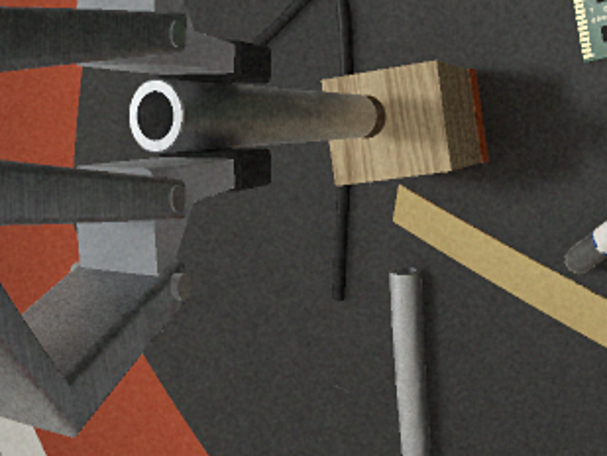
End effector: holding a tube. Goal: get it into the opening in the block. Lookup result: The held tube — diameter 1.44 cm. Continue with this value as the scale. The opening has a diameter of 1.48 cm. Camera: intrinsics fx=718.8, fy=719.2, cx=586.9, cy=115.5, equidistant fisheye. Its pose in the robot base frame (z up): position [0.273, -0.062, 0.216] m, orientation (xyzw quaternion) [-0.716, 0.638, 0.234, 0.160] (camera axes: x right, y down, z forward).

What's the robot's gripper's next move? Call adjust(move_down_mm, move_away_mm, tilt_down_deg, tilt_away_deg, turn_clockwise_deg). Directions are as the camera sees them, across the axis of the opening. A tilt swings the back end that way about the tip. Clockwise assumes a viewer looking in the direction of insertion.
adjust(0.2, -0.1, 0, 0, 0)
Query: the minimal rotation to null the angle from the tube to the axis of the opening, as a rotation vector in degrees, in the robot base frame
[0, 0, 0]
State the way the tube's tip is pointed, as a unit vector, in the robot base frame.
[-0.13, 0.47, -0.87]
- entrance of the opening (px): (365, 116)
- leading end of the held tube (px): (356, 116)
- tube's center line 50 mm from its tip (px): (286, 116)
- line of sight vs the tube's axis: 22 degrees
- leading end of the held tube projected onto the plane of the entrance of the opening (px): (365, 116)
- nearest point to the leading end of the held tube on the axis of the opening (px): (356, 116)
